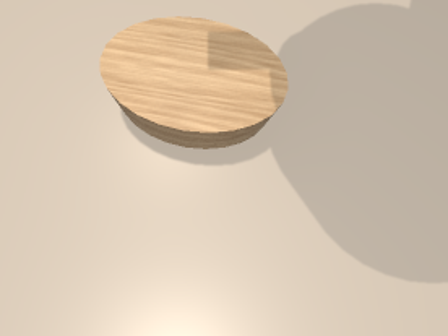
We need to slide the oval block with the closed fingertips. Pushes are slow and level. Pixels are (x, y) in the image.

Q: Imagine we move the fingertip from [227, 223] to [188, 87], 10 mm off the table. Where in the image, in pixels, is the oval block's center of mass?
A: [193, 89]

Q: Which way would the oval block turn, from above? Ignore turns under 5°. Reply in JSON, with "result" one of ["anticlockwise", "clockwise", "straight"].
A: {"result": "straight"}
